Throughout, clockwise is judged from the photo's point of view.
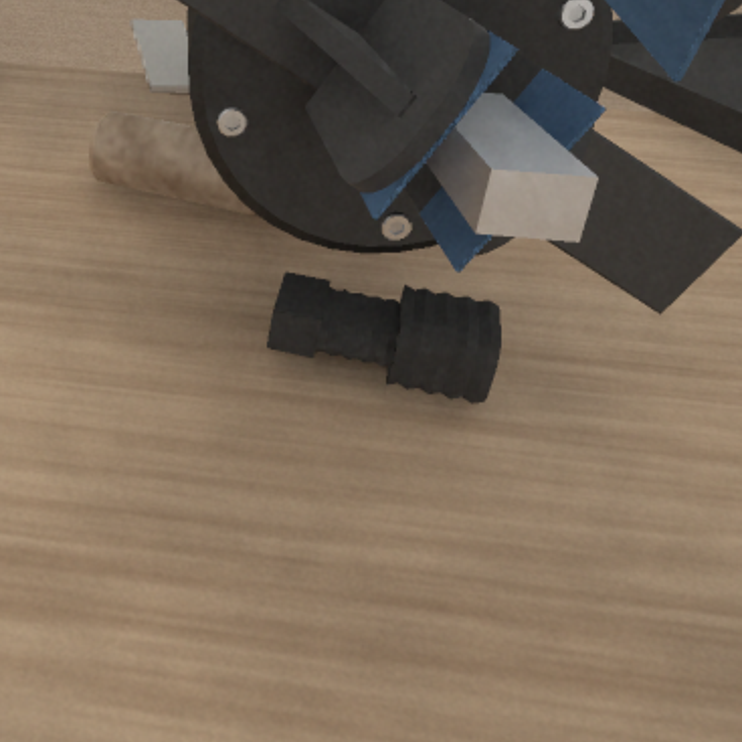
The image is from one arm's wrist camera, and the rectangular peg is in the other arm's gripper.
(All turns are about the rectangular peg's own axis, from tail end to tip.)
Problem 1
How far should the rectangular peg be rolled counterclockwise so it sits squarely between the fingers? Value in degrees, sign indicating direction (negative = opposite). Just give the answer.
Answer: -28.4
